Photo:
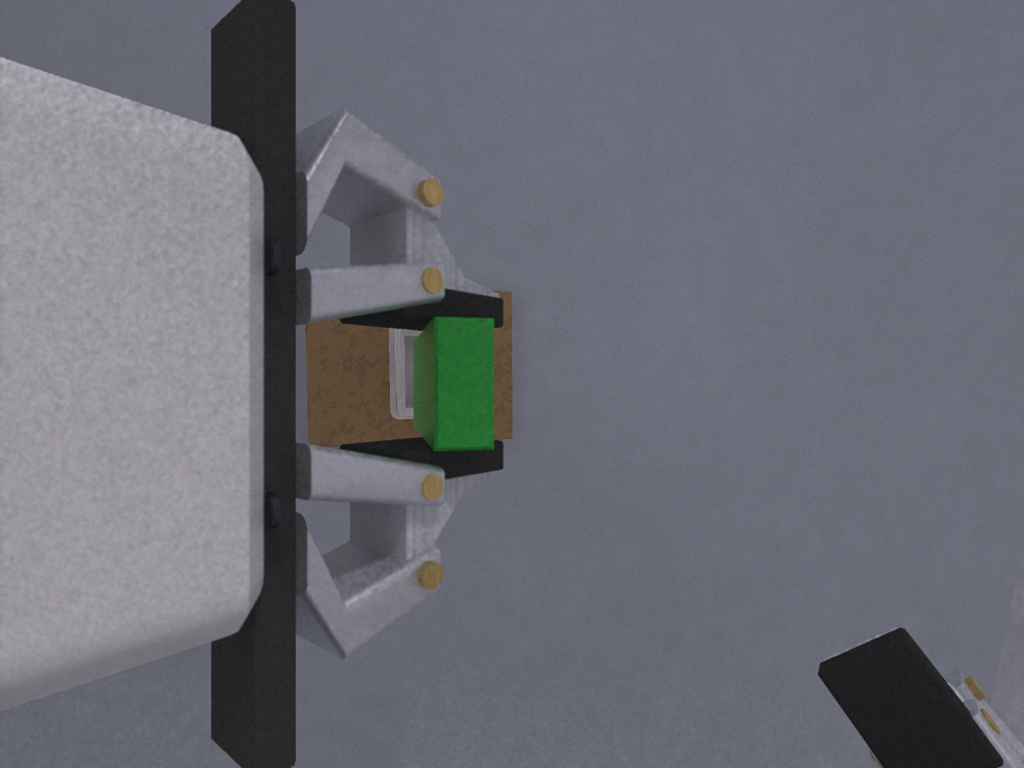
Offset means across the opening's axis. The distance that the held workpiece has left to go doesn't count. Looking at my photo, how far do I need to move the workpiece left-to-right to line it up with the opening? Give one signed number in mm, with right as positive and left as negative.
+1 mm
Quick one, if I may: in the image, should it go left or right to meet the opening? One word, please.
right
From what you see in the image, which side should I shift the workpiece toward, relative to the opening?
The right
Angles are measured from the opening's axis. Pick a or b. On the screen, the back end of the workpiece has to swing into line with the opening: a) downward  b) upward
a
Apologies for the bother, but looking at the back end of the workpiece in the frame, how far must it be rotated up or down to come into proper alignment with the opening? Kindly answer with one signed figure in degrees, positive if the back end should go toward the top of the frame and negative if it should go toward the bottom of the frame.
-4°
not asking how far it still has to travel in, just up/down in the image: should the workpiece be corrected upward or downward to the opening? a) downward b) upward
b
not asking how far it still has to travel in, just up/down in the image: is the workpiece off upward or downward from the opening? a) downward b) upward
a
